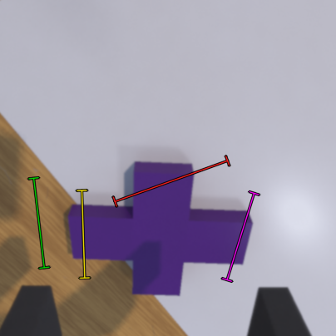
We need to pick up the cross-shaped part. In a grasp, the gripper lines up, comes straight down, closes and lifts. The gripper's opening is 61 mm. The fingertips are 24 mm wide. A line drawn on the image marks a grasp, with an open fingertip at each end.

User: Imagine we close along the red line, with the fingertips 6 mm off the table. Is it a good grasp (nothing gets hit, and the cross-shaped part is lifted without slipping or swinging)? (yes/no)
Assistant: no
